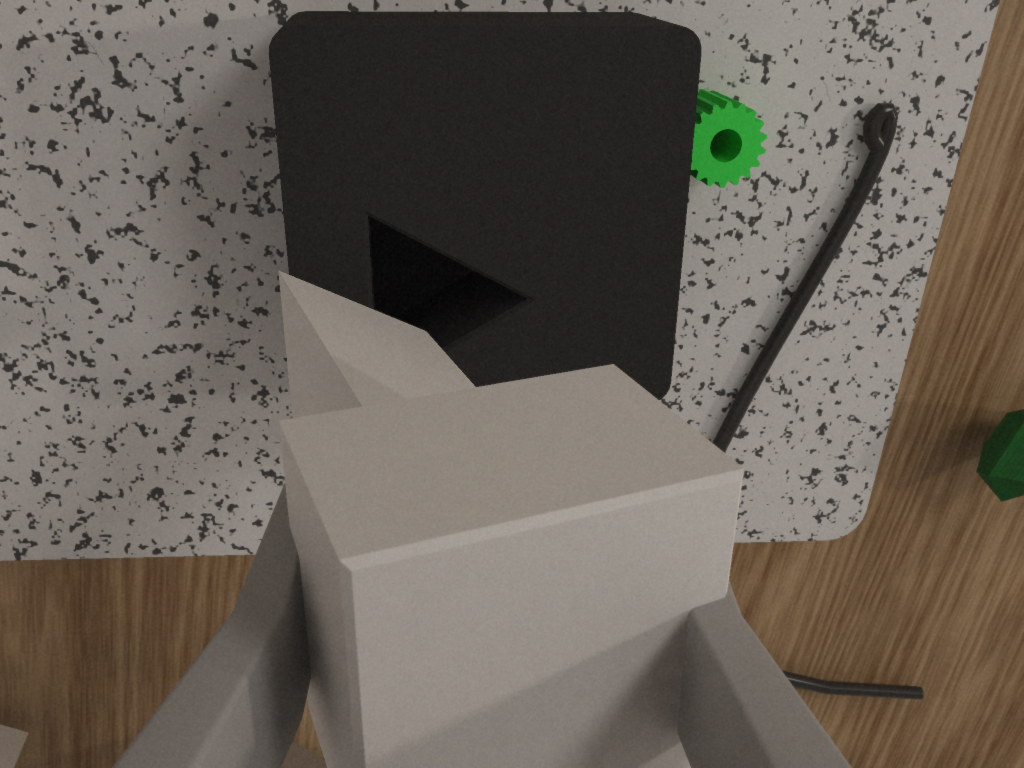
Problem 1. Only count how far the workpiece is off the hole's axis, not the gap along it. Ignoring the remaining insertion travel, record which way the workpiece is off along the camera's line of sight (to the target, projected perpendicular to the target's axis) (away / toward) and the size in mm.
Away, 2.0 mm

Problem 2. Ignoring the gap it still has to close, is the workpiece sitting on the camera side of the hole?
No

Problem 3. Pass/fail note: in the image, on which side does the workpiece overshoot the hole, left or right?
Left

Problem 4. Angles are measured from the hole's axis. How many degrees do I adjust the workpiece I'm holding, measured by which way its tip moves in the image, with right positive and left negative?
15.1°
